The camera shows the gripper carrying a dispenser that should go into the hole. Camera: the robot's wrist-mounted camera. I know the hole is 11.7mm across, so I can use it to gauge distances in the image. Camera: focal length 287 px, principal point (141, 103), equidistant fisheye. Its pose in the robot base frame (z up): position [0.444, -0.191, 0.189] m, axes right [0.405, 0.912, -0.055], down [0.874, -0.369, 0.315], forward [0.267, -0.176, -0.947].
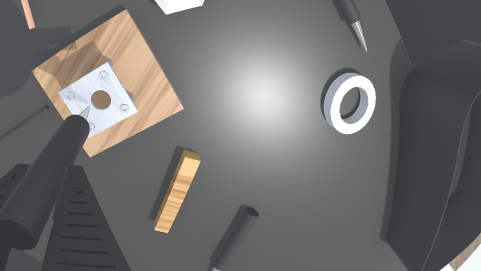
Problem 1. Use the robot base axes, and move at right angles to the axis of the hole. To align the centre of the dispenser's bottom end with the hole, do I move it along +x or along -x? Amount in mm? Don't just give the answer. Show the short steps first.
Move right ≈ 6.0 mm, along [0.41, 0.91, 0.00]
Move down in the image ≈ -2.8 mm, along [0.91, -0.41, 0.00]
x: 6.0 × 0.41 + -2.8 × 0.91 = -0.1 mm
Answer: 0.1 mm -x

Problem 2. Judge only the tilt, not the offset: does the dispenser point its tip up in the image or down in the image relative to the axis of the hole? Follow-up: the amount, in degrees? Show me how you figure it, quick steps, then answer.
Tip at (89, 107)
50 mm back along its center line: (63, 149)
If it were straight, that would be at (61, 148)
The difference has a component of 1.2 px down in the image
At about 2.24 px/mm, that's 1.2 / 2.24 = 0.5 mm
Its back end leans asin(0.5 / 50) = 1° that way, so its tip points up in the image
Answer: 1 degree up

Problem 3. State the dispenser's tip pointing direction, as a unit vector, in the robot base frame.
[-0.02, -0.01, -1.00]

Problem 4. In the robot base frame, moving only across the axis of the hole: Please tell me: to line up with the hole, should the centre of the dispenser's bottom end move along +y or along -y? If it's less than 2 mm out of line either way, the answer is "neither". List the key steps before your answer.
Move right ≈ 6.0 mm, along [0.41, 0.91, 0.00]
Move down in the image ≈ -2.8 mm, along [0.91, -0.41, 0.00]
y: 6.0 × 0.91 + -2.8 × -0.41 = 6.6 mm
Answer: +y

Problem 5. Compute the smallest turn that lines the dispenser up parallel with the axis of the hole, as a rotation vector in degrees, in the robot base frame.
[0, -1, 0]

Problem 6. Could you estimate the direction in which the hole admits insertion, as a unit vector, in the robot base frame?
[0.00, 0.00, -1.00]

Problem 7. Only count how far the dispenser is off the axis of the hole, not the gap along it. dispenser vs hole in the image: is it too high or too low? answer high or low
low

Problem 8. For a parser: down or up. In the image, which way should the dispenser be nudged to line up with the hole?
up
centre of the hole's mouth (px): (100, 100)
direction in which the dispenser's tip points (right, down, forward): [0.04, -0.33, 0.94]
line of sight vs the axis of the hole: 21 degrees
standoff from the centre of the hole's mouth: 4.4 mm
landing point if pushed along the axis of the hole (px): (90, 104)
